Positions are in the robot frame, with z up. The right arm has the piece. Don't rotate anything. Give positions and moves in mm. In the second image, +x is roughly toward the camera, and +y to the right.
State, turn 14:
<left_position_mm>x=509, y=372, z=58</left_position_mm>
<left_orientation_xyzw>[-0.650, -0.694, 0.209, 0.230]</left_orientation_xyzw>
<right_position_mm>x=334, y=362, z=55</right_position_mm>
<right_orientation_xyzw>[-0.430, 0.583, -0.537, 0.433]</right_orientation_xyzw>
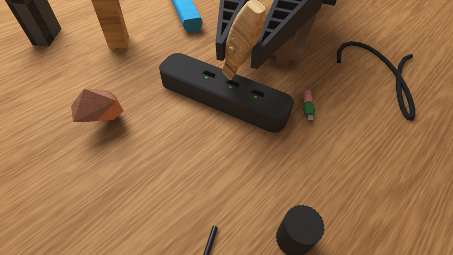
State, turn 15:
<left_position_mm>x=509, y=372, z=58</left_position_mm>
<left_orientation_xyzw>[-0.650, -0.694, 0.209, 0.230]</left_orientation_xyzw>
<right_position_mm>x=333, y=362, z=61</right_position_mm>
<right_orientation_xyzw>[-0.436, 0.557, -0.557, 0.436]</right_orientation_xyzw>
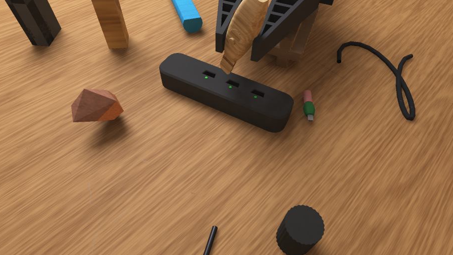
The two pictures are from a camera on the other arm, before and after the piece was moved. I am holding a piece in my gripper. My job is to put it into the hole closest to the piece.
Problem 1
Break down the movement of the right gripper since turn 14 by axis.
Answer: x=-1, y=0, z=6
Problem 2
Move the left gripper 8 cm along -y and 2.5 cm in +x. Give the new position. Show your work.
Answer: Now at x=509, y=372, z=58
Move by x=25, y=-80, z=0
x: 509 + 25 = 534
y: 372 - 80 = 292
z: 58 + 0 = 58
Final answer: x=534, y=292, z=58
